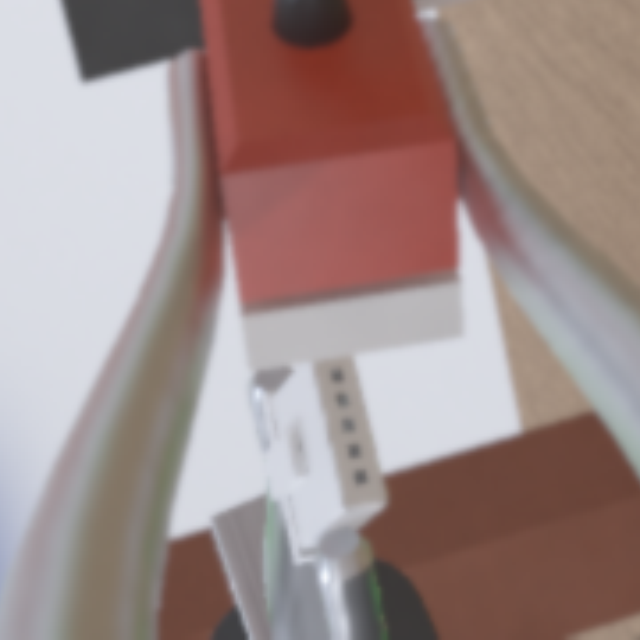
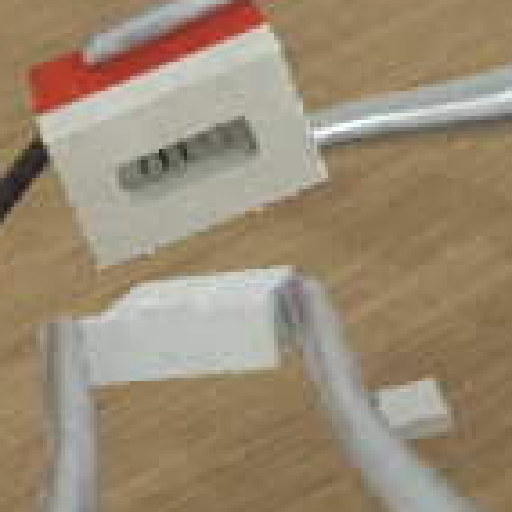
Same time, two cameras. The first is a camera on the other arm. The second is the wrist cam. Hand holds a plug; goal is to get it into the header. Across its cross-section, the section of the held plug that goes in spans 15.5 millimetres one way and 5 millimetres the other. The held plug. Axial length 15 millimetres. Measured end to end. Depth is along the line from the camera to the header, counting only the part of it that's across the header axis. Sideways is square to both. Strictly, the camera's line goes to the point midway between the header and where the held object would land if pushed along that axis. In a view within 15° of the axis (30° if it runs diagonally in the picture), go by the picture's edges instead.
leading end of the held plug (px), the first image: (348, 425)
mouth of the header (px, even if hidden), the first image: (332, 227)
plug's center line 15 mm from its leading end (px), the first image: (300, 474)
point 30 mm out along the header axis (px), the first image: (354, 441)
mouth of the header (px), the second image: (188, 161)
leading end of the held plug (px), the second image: (218, 299)
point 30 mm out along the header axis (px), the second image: (241, 290)
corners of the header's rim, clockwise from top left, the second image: (114, 167), (246, 114), (261, 155), (131, 208)
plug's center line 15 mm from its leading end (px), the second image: (174, 345)
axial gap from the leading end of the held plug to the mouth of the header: 30.4 mm
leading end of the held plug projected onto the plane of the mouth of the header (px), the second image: (169, 167)
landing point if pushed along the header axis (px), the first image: (326, 209)
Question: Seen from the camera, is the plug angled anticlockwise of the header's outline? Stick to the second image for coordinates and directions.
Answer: No
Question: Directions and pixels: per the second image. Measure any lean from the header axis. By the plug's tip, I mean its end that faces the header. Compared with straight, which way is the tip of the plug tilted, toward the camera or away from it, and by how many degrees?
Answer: Away from the camera, 22°
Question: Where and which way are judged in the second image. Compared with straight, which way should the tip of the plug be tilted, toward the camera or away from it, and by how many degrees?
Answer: Toward the camera, 22°
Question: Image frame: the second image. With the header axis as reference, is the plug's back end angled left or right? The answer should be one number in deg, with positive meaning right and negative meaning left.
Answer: -19
